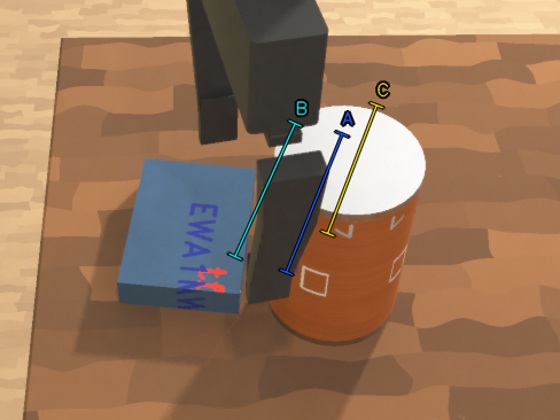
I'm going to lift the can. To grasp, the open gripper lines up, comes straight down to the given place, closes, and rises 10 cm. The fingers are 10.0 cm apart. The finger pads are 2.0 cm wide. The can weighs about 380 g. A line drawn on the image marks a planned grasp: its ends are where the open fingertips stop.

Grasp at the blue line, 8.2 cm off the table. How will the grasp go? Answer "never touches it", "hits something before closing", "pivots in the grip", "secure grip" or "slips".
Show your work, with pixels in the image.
Open fingertips: (286, 272) and (342, 134)
Way in: clear.
The fingers overlap it by 2.8 cm from their tips.
Width at the pads: 7.2 cm
Once gripped, the pads press on it about 5° from head-on.
Weight: about 380 g
Center of mass: (339, 229), 1.3 cm horizontally from the middle of where it's gripped
The pads can hold that.
Answer: secure grip
